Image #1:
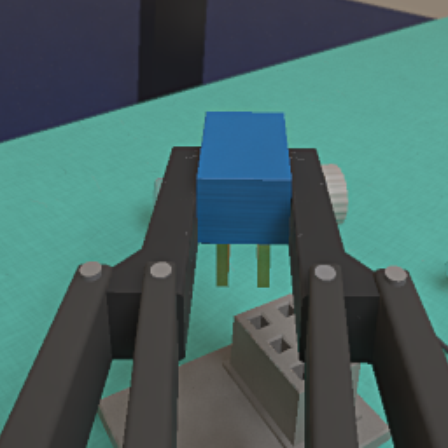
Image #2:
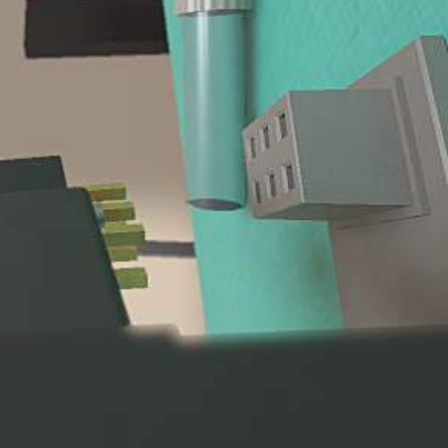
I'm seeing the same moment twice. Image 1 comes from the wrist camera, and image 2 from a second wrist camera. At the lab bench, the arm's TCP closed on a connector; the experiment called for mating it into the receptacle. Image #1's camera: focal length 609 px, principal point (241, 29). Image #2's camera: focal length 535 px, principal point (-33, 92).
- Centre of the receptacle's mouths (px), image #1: (294, 337)
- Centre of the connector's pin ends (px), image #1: (243, 254)
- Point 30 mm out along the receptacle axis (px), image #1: (303, 258)
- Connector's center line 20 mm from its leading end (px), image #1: (243, 201)
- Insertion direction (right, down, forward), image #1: [-0.07, 0.97, 0.25]
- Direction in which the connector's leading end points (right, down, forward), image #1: [-0.01, 0.94, 0.35]
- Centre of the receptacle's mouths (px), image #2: (267, 161)
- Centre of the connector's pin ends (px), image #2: (134, 231)
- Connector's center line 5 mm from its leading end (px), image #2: (115, 232)
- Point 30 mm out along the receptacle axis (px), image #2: (141, 160)
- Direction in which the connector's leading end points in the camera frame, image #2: [0.99, -0.10, -0.12]
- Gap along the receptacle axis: 31.7 mm
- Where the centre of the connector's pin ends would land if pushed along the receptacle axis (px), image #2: (265, 235)
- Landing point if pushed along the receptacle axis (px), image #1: (236, 338)

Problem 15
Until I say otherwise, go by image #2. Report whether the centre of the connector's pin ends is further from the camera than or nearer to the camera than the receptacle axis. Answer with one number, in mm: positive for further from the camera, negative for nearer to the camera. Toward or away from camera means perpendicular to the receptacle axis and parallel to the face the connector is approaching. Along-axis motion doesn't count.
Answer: 6.4

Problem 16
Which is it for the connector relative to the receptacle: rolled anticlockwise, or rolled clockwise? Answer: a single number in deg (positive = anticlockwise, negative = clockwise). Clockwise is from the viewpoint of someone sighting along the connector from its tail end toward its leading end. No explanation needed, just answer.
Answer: -33

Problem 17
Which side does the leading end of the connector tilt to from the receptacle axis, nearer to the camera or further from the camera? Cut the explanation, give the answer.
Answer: Further

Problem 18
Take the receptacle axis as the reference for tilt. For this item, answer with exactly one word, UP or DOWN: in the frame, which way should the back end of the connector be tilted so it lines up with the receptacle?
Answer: UP

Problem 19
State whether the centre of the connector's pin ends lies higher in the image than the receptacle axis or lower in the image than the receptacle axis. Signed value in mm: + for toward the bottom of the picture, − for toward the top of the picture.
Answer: 18.4

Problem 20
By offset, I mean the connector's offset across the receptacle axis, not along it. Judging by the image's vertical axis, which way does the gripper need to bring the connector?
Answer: Up
